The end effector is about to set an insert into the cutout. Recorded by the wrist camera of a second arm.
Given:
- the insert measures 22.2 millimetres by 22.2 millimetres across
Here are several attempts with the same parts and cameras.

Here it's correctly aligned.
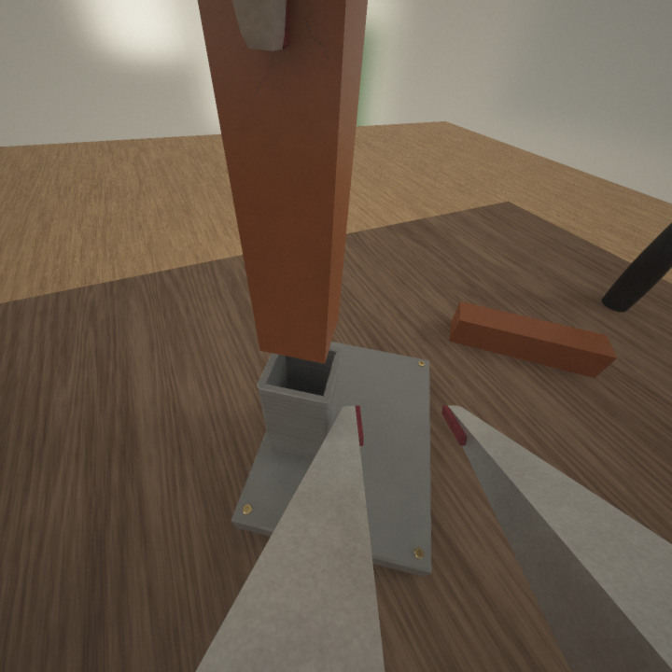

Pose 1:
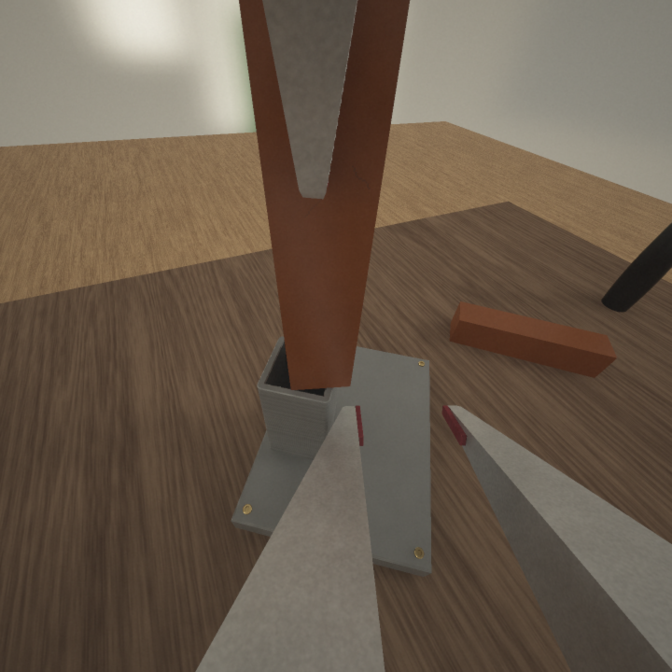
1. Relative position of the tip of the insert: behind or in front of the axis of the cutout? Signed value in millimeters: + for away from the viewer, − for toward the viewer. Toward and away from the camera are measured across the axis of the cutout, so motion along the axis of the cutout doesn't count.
0.2

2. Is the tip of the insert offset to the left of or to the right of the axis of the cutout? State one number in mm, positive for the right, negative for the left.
6.6
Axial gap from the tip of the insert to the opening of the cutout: 1.1 mm

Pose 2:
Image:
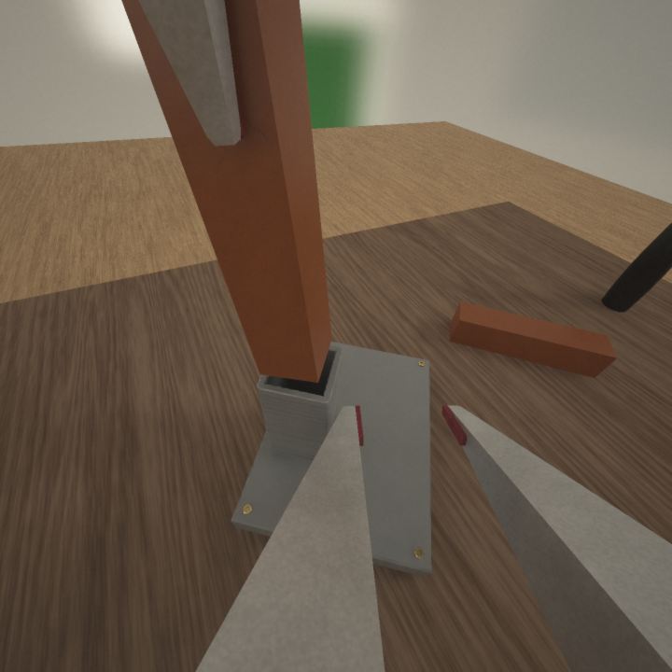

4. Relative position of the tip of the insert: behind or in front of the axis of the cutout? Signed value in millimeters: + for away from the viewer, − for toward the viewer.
0.7

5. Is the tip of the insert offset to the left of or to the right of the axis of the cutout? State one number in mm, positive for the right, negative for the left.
-1.7
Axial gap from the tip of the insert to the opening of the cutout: 5.7 mm

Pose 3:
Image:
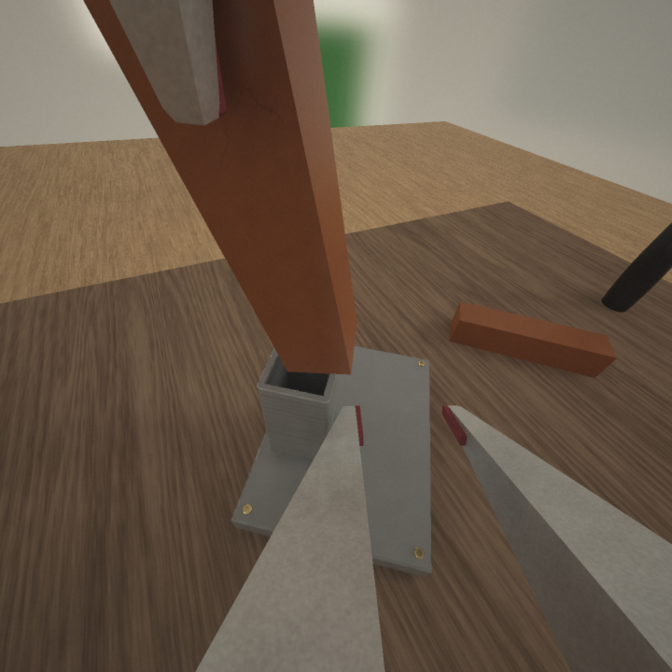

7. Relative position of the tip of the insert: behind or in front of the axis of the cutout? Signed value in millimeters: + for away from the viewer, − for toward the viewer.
-2.4

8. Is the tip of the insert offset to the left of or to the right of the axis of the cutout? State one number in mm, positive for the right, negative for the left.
7.9
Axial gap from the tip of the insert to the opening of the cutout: 14.9 mm

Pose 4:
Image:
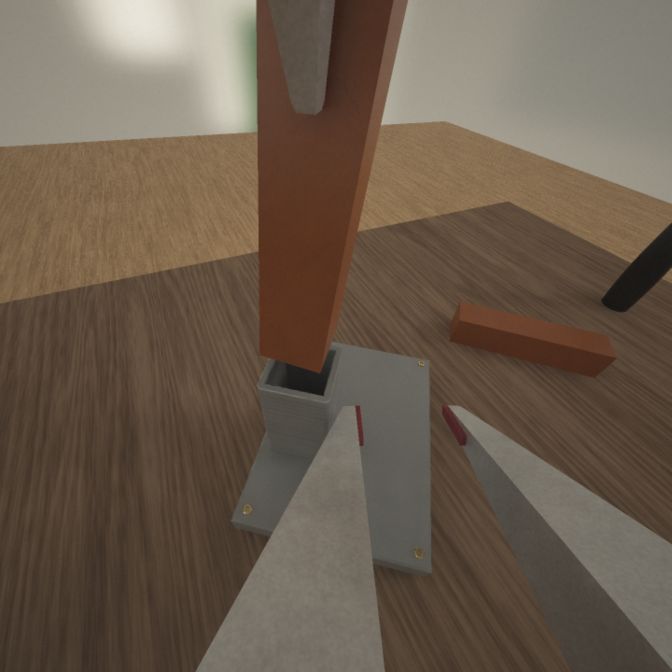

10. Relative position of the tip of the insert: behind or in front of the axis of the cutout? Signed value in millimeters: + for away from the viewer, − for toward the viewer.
2.0

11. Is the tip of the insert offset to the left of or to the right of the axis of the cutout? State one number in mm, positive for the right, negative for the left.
-0.7
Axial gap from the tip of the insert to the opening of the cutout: 11.3 mm
